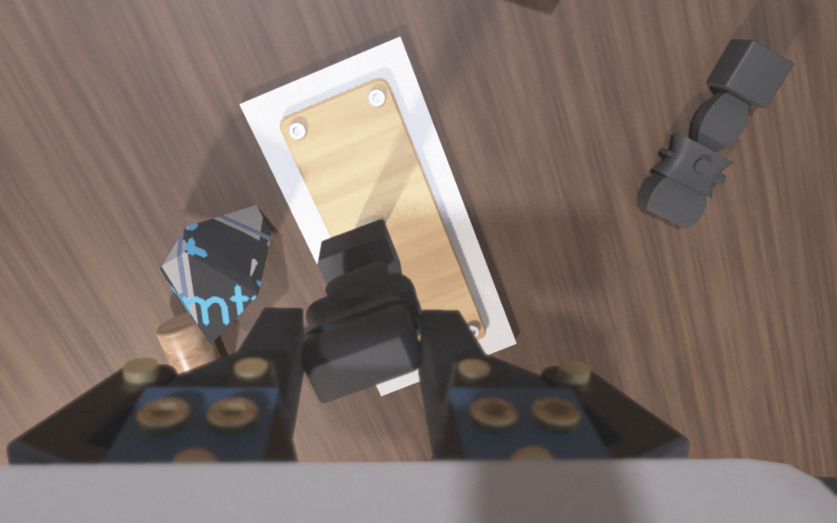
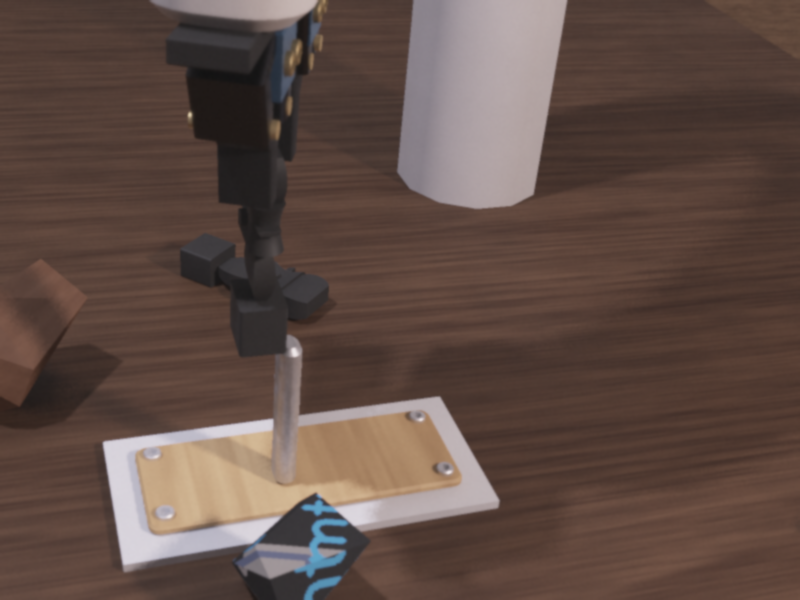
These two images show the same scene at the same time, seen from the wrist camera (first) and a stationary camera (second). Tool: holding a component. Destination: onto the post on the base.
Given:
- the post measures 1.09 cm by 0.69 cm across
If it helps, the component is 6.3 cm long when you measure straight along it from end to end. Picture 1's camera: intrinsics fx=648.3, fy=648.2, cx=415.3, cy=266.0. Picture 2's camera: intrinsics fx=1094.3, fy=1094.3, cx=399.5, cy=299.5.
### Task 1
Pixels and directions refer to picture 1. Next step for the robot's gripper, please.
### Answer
Shift the component 3 mm to the right and 9 mm further from the camera. Then guide it straight on.
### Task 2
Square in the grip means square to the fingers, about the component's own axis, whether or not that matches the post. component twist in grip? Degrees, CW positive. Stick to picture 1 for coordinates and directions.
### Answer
-23°
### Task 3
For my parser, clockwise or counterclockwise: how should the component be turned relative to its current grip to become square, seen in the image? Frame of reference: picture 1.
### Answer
clockwise
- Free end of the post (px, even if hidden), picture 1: (373,281)
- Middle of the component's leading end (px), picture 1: (361,252)
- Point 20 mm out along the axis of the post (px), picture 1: (374,311)
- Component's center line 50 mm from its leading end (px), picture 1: (361,336)
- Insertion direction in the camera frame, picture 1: [-0.08, -0.35, 0.93]
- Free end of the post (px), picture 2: (289,341)
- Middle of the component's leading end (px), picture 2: (257,338)
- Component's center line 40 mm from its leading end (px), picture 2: (260,220)
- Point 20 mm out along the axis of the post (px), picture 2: (291,285)
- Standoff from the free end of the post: 2 mm
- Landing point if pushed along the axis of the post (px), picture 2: (257,344)
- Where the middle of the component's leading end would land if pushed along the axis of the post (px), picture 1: (361,250)
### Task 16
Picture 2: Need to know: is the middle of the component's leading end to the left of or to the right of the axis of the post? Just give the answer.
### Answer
Left
